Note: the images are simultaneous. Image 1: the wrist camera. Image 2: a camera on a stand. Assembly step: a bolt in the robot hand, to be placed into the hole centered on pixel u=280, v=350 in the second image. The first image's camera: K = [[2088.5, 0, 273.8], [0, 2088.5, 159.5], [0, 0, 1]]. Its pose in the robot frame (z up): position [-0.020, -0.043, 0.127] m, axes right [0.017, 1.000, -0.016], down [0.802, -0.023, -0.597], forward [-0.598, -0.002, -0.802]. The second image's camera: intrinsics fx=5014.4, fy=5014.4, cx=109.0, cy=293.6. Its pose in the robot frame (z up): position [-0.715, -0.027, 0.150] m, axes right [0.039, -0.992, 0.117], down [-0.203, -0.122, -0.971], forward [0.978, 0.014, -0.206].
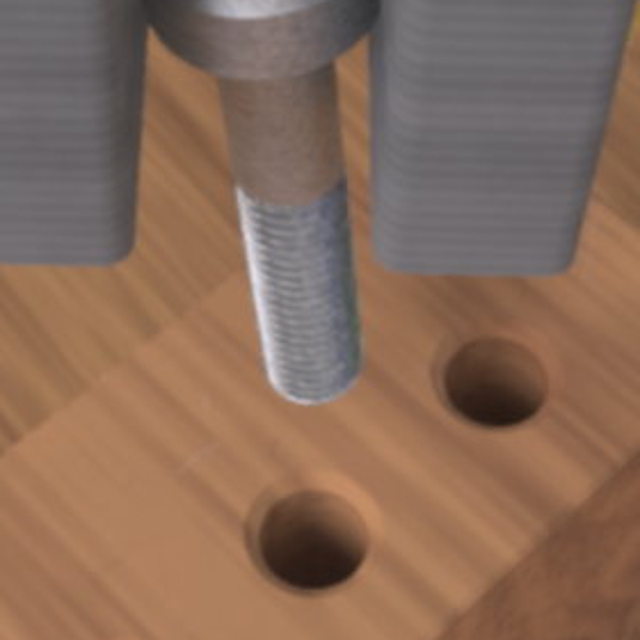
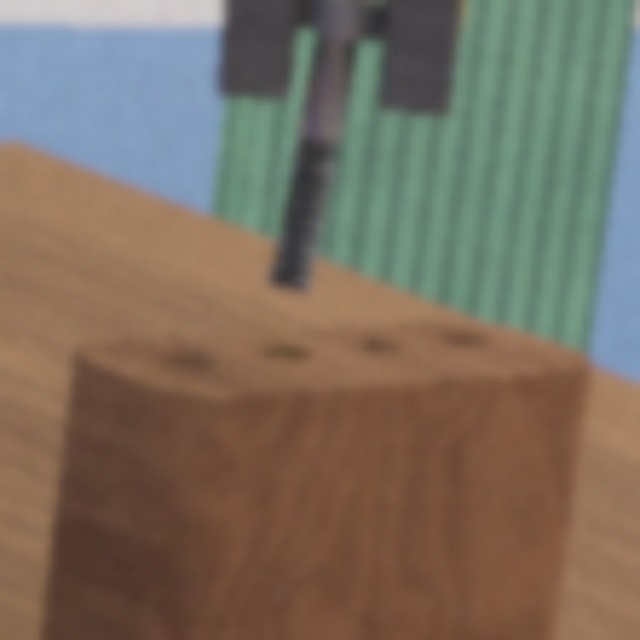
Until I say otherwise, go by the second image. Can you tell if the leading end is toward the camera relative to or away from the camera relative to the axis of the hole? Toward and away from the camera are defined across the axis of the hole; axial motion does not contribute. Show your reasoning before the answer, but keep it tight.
The second image: leading end at (288,286), hole at (280,350)
The first image: leading end at (314,363), hole at (313,532)
Let g be the gap along the axis, d the offset away from the second image's camera, and s the offset to the right in the second image
s ≈ -0.1 mm
In the second image it looks 8.3 mm out along the axis: 0.98 g + 0.21 d = 8.3
In the first image it looks 9.8 mm out along the axis: 0.45 g - 0.89 d = 9.8
Solving: g = 9.8 mm, d = -6.1 mm
Final answer: toward
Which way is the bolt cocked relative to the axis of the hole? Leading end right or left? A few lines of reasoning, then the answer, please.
Leading end at (288,286)
30 mm back along its center line: (333,60)
If it were straight, that would be at (317,57)
The difference has a component of 15.8 px right
At about 7.87 px/mm, that's 15.8 / 7.87 = 2.0 mm
Its tail end leans asin(2.0 / 30) = 4° that way, so its leading end points left
Final answer: left
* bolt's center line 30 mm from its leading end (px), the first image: (271,37)
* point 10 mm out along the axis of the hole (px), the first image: (313,453)
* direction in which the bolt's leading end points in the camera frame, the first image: [0.08, 0.60, 0.80]
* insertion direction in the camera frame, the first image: [0.02, 0.60, 0.80]
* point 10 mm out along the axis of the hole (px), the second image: (290,276)
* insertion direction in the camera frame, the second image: [-0.12, 0.97, 0.21]
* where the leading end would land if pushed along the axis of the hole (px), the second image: (278,360)
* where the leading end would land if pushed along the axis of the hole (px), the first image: (314,444)
